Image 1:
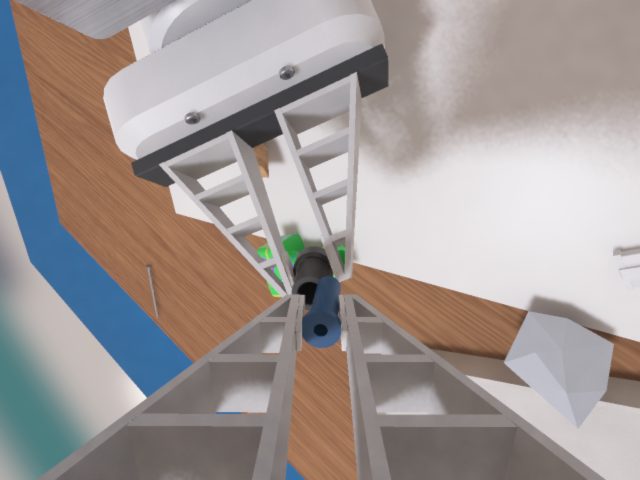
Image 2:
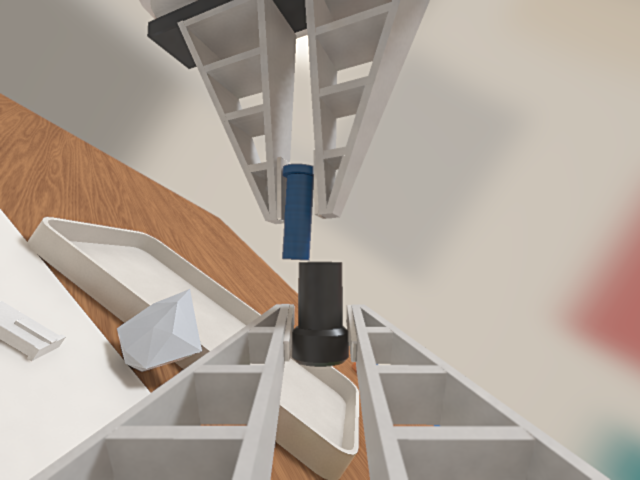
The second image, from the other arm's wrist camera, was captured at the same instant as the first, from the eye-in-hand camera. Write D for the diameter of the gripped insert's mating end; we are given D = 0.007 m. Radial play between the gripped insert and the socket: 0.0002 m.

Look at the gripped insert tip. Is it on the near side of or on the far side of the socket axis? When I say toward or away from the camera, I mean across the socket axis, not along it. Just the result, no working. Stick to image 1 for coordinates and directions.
Near side
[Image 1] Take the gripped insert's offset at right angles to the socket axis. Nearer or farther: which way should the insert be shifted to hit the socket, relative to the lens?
Farther
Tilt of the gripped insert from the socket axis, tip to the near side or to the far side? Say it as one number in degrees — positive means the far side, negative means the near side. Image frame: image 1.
0.3
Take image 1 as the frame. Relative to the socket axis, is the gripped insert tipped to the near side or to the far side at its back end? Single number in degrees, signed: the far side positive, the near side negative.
-0.3
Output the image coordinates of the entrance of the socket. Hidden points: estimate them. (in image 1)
(310, 293)
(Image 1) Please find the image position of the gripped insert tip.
(329, 287)
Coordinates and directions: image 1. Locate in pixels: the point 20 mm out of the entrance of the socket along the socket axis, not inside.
(304, 331)
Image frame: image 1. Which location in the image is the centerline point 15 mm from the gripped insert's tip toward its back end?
(324, 312)
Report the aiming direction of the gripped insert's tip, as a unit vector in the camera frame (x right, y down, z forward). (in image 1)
[0.11, -0.30, 0.95]
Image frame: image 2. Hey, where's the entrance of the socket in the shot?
(320, 262)
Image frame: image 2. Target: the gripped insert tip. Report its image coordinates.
(295, 259)
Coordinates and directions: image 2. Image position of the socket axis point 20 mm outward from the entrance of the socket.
(320, 184)
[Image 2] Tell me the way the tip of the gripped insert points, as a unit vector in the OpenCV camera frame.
[-0.06, 1.00, -0.06]
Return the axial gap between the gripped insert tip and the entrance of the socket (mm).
0.6
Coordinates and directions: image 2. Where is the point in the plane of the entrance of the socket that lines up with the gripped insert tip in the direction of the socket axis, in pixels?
(295, 262)
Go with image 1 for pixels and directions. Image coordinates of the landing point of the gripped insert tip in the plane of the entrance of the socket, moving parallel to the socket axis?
(329, 286)
